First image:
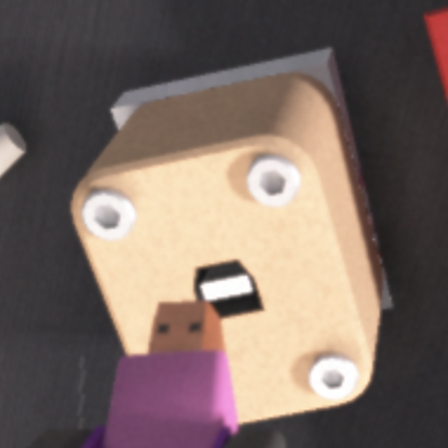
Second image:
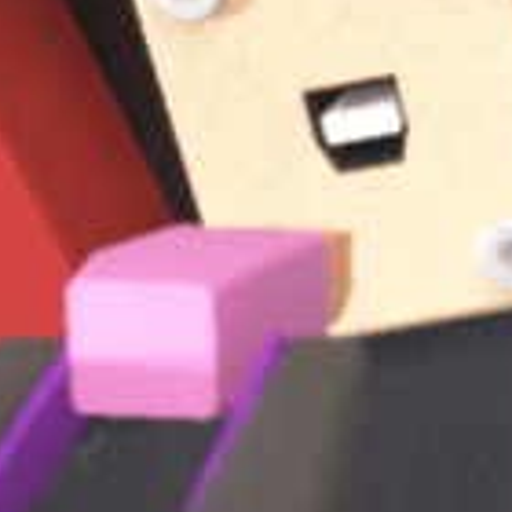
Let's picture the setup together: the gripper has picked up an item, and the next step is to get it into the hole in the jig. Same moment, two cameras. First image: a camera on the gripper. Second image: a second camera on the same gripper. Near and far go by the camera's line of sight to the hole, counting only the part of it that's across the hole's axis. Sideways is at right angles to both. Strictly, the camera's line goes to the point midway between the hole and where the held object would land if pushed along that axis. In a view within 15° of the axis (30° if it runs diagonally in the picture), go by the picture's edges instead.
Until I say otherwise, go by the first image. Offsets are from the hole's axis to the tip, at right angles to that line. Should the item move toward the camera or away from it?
away

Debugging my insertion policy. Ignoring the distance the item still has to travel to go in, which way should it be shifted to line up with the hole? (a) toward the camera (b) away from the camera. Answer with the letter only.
b

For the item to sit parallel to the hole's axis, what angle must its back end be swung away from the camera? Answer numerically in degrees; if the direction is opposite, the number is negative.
-7

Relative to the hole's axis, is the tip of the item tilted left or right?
Left

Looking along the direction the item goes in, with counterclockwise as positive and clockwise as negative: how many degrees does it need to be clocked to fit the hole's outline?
11°

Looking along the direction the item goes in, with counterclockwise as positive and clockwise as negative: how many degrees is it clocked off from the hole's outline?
-11°

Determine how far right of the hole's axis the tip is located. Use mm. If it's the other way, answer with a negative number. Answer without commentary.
-2.7

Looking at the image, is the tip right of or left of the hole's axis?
Left

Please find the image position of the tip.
(187, 325)

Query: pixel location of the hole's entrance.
(225, 290)

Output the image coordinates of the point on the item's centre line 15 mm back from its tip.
(178, 404)

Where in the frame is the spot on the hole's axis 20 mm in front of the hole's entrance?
(200, 355)

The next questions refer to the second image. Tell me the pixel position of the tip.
(304, 274)

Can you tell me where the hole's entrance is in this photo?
(359, 126)

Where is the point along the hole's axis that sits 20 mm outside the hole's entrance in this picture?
(307, 191)

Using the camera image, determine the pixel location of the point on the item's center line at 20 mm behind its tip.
(211, 317)

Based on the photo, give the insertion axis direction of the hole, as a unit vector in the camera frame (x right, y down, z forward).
[0.04, -0.39, 0.92]

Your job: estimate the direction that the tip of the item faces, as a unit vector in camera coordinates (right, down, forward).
[0.12, -0.22, 0.97]

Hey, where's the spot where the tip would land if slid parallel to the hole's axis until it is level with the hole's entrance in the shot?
(365, 188)

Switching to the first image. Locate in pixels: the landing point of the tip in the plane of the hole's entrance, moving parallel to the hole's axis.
(219, 250)

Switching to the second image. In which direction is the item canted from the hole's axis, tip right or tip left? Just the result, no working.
Right
